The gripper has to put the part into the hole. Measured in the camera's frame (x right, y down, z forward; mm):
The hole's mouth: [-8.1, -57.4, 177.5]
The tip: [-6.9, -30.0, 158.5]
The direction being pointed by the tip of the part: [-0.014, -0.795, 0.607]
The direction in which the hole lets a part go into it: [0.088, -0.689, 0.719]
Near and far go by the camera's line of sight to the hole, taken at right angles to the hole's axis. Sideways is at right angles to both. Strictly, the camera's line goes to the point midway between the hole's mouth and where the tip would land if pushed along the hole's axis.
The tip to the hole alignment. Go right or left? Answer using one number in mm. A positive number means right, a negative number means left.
-5.6

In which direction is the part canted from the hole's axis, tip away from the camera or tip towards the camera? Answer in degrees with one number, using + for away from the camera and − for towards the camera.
-7

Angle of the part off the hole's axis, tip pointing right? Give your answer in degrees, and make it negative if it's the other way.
-8

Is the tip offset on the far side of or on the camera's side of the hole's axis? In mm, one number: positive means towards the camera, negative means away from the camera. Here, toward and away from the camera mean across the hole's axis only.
-5.5
